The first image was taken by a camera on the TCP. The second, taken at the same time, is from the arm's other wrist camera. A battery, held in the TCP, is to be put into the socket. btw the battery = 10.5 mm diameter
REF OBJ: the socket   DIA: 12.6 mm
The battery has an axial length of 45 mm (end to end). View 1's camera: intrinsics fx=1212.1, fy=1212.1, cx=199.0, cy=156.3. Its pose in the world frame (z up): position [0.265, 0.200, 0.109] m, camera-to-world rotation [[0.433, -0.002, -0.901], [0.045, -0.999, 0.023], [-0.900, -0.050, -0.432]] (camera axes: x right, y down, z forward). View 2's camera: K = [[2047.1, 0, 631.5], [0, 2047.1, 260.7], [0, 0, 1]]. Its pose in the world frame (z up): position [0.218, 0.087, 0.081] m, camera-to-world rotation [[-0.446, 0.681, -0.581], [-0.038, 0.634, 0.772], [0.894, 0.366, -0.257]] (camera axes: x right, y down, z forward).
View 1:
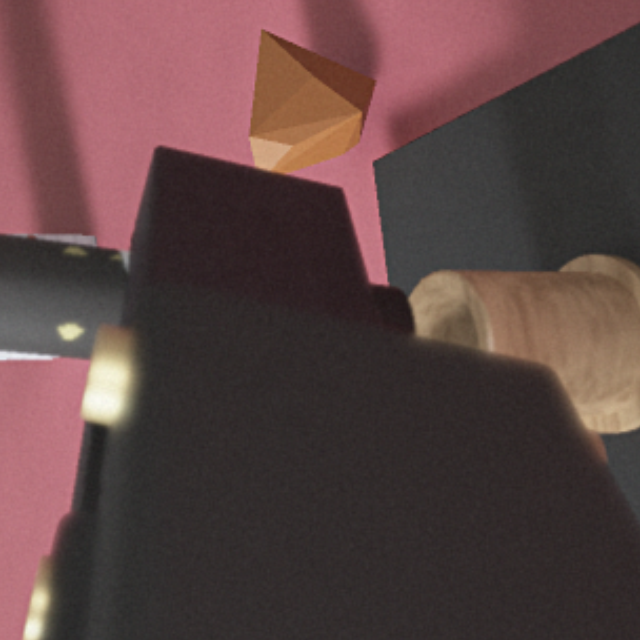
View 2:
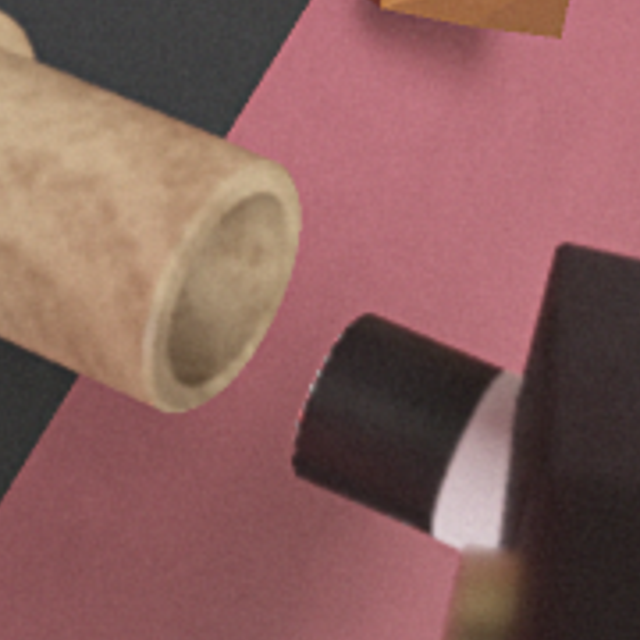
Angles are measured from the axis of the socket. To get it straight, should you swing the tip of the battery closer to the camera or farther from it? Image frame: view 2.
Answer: farther

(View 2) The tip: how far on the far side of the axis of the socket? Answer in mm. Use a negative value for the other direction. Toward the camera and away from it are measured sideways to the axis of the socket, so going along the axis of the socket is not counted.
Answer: -0.2

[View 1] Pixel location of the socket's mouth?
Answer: (441, 346)

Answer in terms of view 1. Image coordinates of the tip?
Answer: (390, 337)

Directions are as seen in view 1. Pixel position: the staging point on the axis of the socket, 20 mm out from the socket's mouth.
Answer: (279, 349)

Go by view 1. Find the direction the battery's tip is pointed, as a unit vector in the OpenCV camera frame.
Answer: [0.92, 0.15, 0.36]

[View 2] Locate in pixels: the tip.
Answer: (330, 392)

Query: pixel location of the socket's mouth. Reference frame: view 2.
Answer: (229, 289)

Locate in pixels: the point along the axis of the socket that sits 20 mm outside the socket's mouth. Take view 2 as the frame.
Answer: (525, 419)

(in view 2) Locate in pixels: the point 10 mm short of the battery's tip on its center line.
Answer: (485, 459)

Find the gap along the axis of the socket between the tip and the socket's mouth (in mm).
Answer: 8.6

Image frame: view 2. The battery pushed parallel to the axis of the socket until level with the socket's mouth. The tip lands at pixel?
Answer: (206, 337)

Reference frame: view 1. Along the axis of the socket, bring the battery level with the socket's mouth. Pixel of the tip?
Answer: (458, 336)
